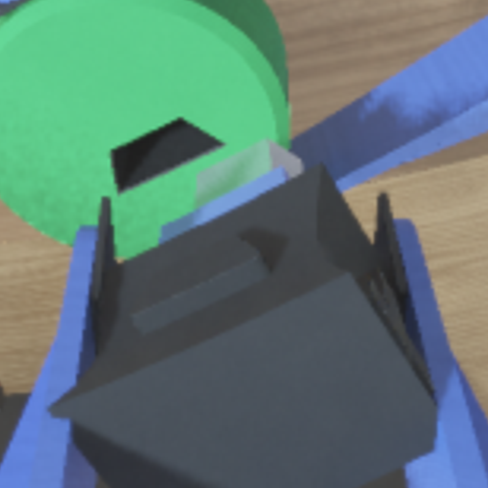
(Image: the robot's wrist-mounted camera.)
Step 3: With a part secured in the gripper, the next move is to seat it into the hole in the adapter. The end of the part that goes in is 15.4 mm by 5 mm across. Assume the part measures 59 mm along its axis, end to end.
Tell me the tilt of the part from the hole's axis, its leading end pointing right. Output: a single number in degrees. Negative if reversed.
-1
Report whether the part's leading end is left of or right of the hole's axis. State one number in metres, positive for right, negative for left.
0.0117
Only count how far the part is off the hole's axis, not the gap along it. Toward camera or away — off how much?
6.2 mm toward the camera.
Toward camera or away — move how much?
6.2 mm away from the camera.
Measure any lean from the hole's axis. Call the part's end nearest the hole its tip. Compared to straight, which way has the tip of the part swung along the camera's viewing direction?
Away from the camera
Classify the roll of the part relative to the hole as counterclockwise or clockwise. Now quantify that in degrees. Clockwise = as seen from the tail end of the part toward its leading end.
Clockwise, 1°
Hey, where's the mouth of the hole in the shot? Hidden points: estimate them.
(158, 152)
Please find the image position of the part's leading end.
(241, 169)
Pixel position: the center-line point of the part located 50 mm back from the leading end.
(252, 373)
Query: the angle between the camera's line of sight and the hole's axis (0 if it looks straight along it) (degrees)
33°
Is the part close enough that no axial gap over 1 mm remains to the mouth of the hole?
No
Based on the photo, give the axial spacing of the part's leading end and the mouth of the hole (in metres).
0.0116 m
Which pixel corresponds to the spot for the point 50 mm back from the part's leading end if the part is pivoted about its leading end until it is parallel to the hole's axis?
(230, 444)
